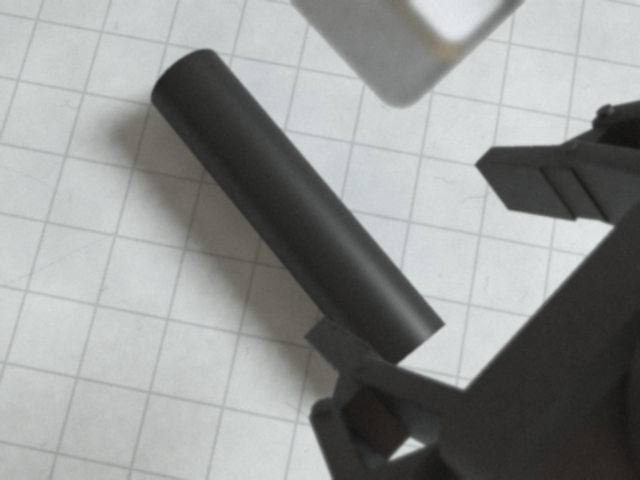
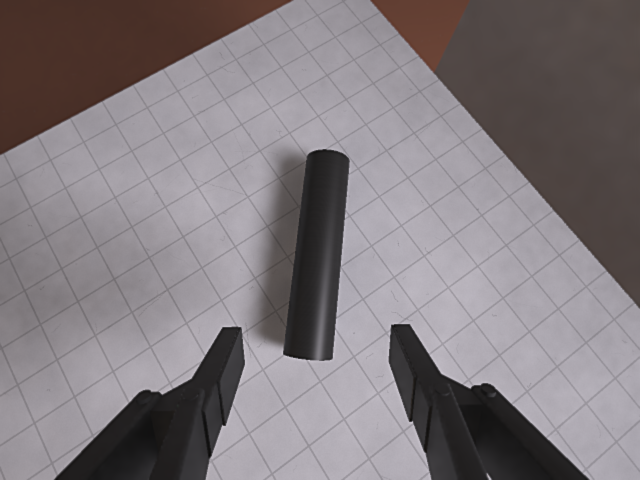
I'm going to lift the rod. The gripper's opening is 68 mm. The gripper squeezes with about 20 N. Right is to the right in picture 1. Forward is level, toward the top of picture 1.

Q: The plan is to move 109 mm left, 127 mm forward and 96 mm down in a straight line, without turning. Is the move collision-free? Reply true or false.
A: true
